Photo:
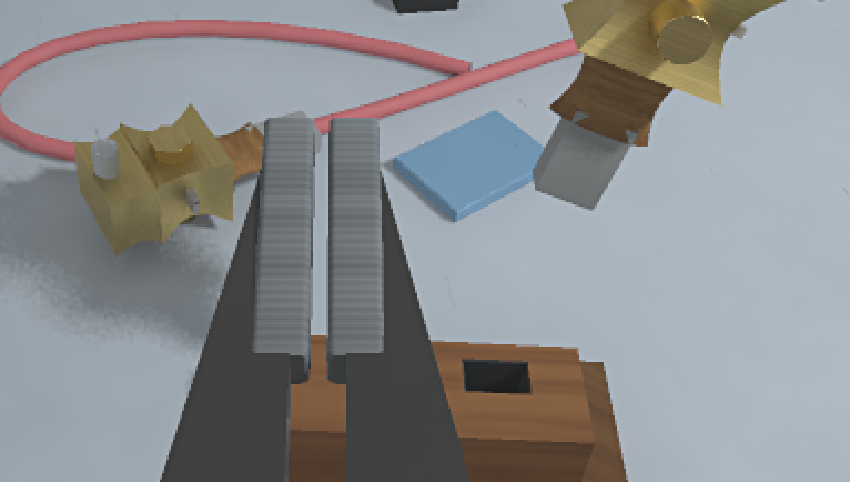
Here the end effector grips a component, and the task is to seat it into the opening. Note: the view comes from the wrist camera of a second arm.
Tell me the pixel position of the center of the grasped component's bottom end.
(561, 192)

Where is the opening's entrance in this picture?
(496, 376)

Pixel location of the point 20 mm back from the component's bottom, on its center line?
(602, 119)

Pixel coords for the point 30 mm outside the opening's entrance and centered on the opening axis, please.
(515, 300)

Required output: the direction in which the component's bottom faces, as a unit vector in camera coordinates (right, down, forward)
[-0.35, 0.81, 0.47]

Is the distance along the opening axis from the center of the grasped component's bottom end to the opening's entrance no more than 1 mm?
no

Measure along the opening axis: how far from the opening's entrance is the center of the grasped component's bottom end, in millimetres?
62 mm

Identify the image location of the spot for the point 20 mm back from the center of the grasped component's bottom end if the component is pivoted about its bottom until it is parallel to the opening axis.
(579, 125)

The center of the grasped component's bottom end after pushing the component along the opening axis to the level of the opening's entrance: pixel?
(516, 362)

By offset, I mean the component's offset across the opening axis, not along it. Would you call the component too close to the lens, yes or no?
No

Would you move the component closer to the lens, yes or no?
Yes

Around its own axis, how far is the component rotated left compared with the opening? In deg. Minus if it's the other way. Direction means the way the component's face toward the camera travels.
5

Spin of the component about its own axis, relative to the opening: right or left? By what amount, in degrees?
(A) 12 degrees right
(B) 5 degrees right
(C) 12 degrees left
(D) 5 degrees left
D

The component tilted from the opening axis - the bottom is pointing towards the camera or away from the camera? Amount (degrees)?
16 degrees towards

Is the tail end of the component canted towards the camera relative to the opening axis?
no

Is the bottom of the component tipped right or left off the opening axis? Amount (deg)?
13 degrees left

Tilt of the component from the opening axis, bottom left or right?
left

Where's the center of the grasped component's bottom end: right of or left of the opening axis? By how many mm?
4 mm right

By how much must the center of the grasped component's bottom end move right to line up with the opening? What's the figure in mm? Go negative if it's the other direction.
-4
